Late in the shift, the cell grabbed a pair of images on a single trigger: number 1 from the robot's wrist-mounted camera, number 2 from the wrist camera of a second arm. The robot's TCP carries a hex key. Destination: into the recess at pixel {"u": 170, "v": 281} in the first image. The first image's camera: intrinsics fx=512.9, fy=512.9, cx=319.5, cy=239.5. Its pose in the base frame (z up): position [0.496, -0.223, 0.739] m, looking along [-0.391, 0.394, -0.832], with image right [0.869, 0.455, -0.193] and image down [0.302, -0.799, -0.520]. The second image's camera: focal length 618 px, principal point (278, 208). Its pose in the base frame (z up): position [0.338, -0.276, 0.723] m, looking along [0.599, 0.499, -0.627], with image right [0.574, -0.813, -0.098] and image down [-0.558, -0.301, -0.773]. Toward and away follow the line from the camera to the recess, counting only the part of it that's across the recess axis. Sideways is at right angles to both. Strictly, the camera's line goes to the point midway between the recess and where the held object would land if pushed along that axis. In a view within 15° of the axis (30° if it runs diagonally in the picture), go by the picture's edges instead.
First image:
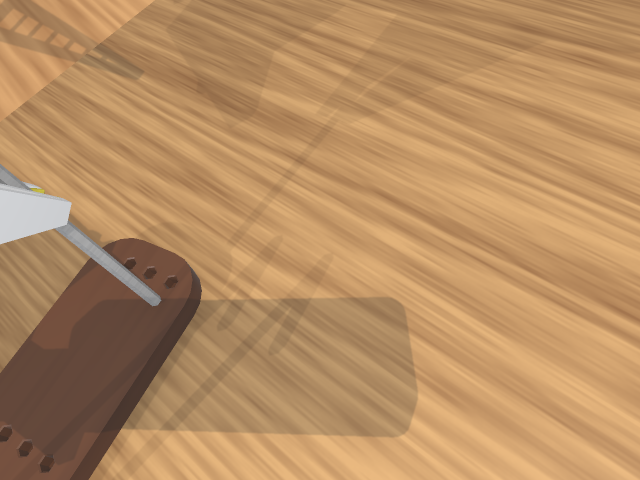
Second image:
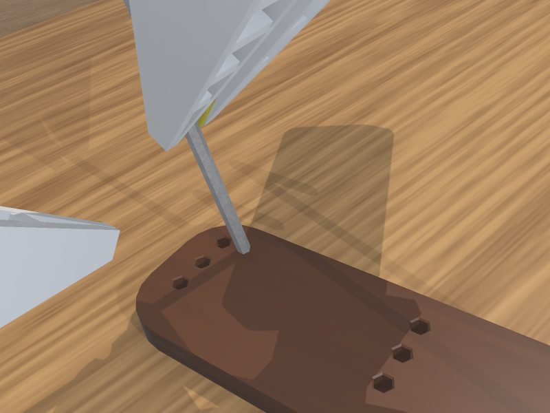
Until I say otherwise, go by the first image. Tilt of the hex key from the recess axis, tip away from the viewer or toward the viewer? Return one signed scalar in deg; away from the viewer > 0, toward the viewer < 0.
-12

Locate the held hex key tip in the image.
(156, 301)

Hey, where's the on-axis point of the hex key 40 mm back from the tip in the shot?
(36, 204)

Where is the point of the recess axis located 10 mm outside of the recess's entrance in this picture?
(153, 263)

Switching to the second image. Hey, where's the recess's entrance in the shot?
(223, 242)

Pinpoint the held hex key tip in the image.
(244, 249)

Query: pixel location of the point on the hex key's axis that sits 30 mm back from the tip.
(203, 156)

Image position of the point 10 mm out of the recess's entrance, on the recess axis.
(216, 208)

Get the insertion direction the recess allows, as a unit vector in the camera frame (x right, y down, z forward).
[0.10, 0.77, 0.63]

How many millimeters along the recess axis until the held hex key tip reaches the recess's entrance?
0.4 mm

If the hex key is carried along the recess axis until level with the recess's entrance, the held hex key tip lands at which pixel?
(244, 250)

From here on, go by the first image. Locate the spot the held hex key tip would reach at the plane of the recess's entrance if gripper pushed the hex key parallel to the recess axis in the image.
(157, 302)

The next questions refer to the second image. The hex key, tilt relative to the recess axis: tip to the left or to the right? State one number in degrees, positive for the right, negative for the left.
9

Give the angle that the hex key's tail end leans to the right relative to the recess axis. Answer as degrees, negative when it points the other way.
-9

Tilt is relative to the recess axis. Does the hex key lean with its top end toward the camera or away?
toward

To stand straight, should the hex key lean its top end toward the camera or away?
away
